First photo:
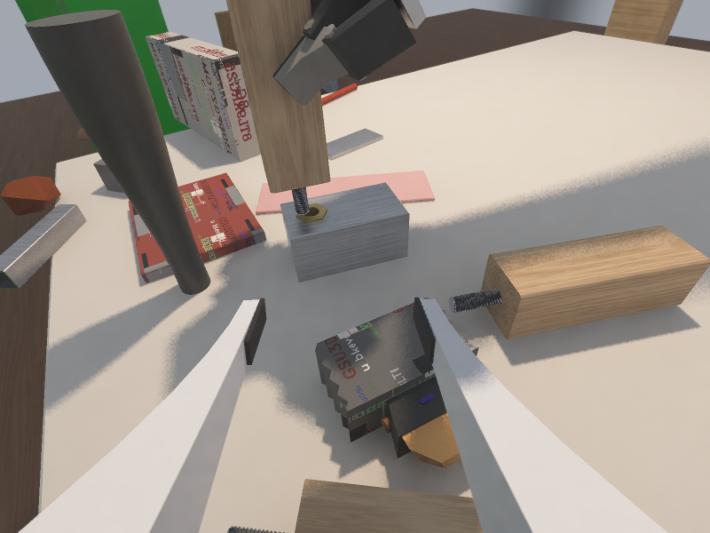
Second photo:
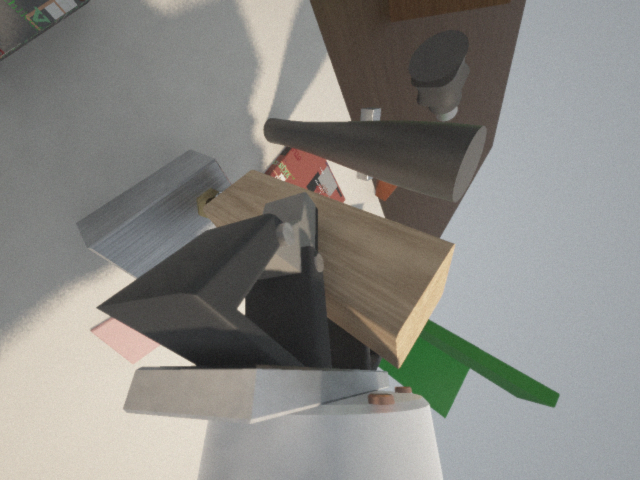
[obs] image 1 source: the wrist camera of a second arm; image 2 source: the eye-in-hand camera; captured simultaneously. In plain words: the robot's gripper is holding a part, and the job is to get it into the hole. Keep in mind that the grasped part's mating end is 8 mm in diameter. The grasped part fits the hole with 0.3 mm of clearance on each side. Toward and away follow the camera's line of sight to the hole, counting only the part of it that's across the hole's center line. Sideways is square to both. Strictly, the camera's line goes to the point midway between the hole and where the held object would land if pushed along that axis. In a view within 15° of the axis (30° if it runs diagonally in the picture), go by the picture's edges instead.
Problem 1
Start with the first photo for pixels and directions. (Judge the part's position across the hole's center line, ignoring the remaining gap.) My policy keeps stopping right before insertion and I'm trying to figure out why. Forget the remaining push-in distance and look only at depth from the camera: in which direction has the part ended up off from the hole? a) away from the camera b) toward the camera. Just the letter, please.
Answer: b

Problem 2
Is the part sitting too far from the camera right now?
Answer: No

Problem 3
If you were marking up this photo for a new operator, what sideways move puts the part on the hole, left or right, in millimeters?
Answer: Right, 4.9 mm
